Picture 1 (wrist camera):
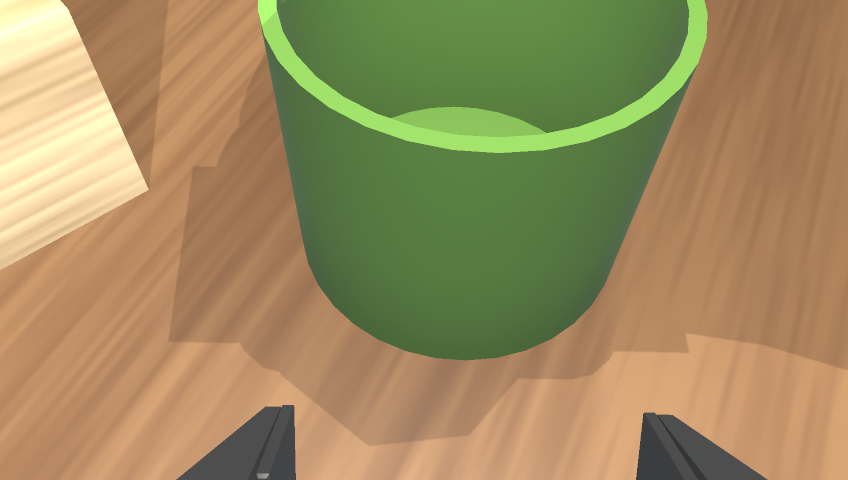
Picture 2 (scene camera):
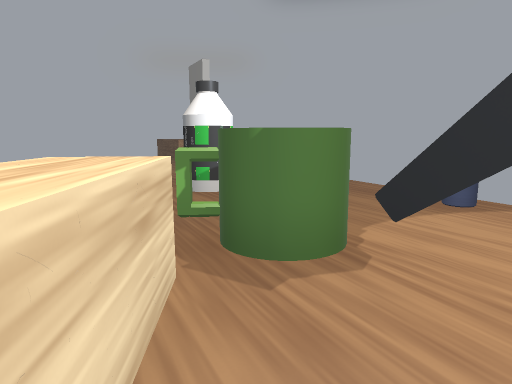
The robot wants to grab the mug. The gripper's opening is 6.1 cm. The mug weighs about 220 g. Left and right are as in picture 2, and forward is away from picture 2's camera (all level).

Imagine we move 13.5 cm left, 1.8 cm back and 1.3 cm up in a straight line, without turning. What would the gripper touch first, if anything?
The mug
